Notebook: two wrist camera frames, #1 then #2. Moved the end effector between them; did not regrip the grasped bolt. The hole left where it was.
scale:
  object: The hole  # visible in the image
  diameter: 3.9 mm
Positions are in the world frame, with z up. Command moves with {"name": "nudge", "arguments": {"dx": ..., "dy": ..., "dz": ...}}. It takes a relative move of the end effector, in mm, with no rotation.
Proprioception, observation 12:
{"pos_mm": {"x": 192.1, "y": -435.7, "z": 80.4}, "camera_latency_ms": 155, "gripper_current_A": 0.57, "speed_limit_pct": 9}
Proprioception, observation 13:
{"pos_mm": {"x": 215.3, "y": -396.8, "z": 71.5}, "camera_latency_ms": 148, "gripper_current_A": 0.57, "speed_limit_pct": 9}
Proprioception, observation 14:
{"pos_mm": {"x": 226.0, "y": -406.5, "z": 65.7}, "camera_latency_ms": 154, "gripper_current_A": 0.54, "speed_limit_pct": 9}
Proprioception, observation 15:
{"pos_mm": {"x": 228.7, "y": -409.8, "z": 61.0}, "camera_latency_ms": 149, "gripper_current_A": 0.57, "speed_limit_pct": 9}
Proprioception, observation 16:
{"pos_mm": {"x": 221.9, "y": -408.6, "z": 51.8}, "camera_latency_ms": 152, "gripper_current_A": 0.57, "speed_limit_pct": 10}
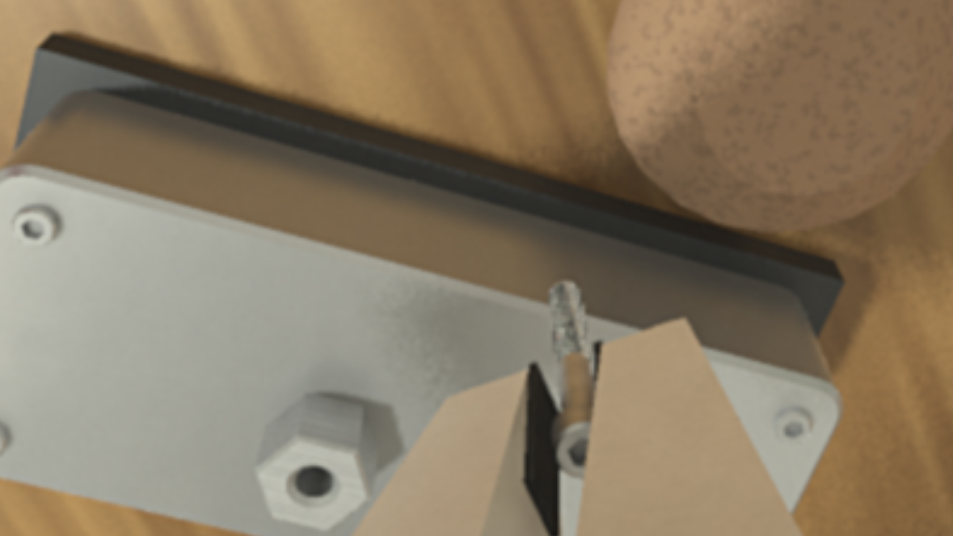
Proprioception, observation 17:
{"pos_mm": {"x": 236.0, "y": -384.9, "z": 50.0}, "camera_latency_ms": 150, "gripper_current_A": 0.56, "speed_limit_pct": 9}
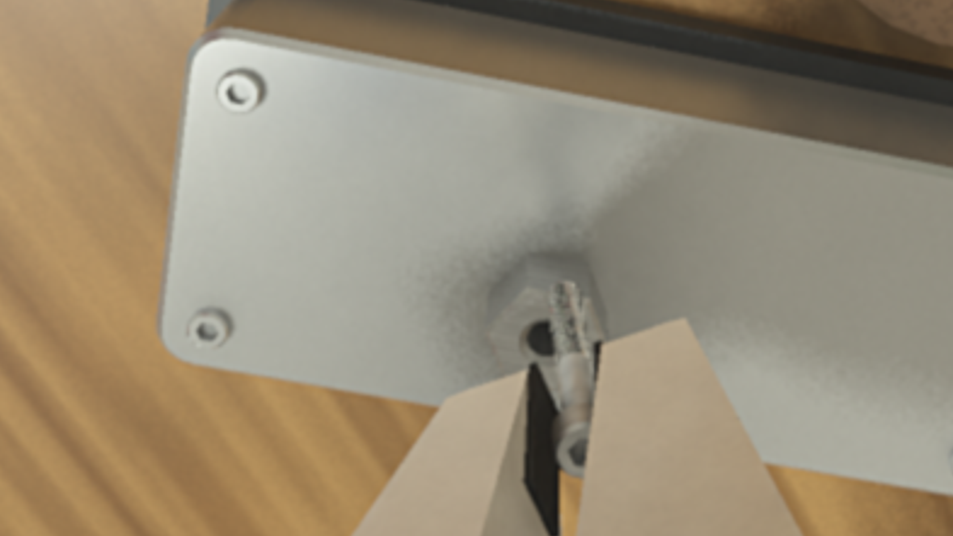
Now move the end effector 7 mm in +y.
{"name": "nudge", "arguments": {"dx": 0.0, "dy": 7.0, "dz": 0.0}}
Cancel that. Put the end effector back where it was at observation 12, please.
{"name": "nudge", "arguments": {"dx": -43.9, "dy": -50.8, "dz": 30.4}}
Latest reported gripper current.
0.56 A
